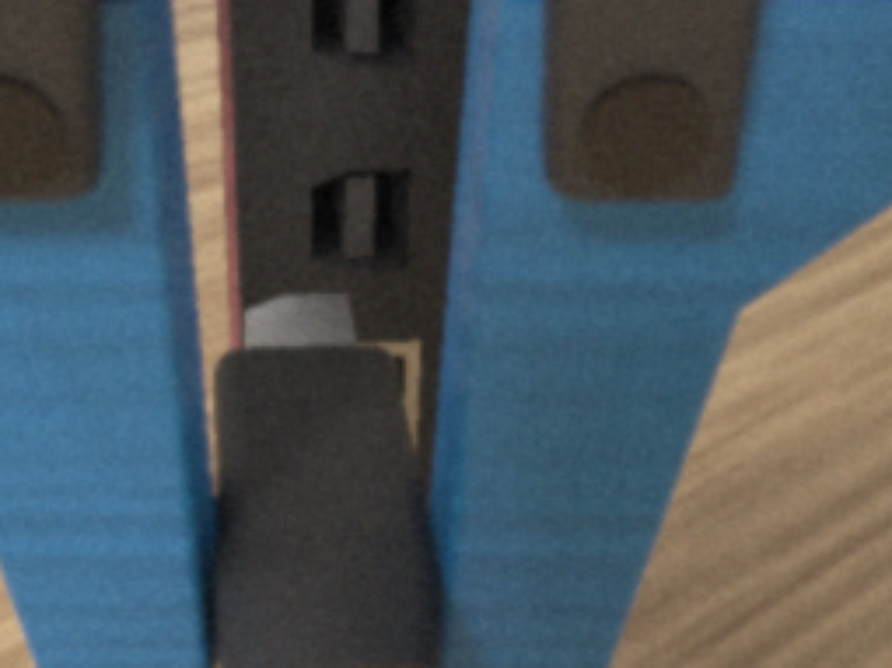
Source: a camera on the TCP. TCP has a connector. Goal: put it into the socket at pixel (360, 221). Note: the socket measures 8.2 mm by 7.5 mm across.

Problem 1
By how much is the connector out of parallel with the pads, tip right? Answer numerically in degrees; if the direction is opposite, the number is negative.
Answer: -4
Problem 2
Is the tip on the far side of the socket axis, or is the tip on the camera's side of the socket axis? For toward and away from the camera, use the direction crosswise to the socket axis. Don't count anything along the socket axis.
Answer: Far side
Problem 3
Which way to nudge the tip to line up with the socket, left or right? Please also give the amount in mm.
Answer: Right, 6 mm
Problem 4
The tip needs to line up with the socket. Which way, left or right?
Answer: Right
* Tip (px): x=296, y=344
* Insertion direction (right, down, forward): [-0.06, -0.60, 0.80]
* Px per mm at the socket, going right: 12.9
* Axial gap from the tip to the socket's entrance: 12 mm
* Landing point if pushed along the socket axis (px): x=288, y=272
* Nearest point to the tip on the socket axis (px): x=375, y=290
